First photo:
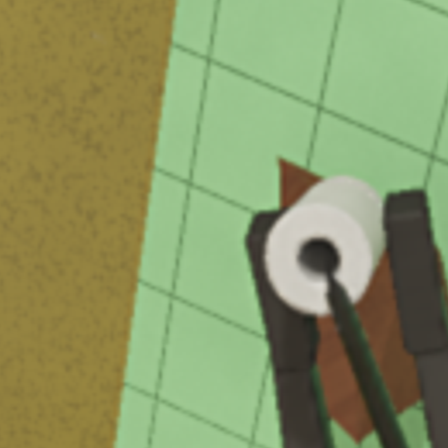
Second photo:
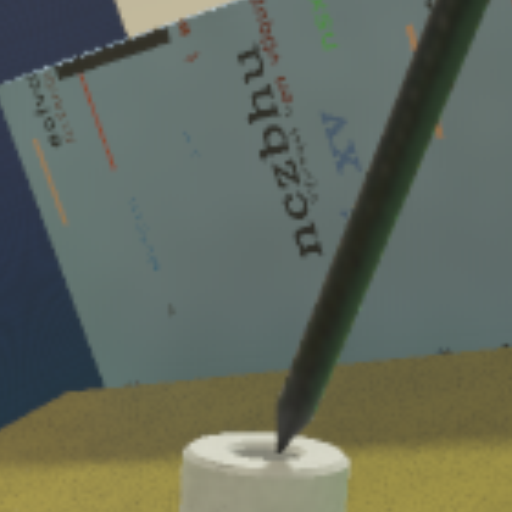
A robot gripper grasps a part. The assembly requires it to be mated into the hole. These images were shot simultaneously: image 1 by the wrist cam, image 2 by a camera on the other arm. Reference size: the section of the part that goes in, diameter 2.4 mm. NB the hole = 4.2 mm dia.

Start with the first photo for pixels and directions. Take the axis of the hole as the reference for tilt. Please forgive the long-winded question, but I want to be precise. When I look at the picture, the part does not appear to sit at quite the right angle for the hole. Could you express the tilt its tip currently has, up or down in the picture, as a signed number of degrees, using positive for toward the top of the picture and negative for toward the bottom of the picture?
+28°

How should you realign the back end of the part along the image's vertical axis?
Tilt it up

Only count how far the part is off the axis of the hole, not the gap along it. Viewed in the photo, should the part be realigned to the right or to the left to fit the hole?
Left

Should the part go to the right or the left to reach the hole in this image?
The left

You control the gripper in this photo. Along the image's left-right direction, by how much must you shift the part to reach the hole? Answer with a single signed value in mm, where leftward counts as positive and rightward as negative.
+0.9 mm

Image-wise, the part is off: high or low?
Low

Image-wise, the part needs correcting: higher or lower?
Higher

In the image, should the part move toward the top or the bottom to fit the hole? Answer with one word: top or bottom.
top

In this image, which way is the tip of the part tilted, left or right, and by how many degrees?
Left, 17 degrees
